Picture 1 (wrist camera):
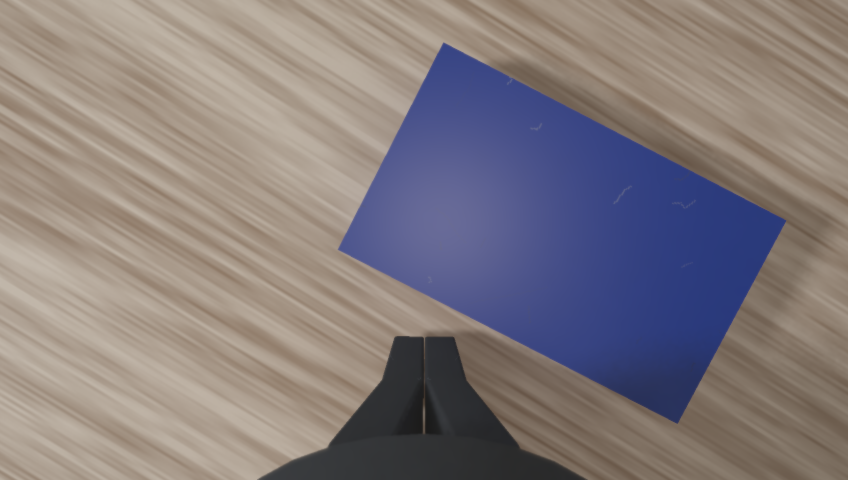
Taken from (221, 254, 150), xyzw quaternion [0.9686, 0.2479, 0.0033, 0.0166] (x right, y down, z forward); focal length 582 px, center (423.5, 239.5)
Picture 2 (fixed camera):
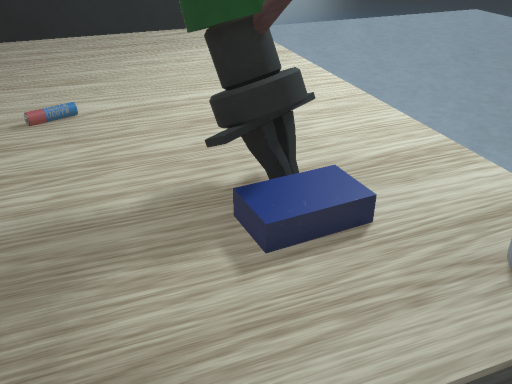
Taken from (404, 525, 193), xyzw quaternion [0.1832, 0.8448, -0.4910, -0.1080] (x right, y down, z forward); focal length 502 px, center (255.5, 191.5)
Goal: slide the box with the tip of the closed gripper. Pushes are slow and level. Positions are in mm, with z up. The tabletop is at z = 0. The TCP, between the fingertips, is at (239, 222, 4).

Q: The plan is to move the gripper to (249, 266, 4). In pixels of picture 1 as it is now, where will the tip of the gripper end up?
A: (545, 235)

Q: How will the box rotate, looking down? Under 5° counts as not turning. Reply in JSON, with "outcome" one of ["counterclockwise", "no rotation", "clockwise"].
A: {"outcome": "no rotation"}

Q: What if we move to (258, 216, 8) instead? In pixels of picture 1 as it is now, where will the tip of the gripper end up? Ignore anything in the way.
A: (479, 427)

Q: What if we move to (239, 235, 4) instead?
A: (448, 322)
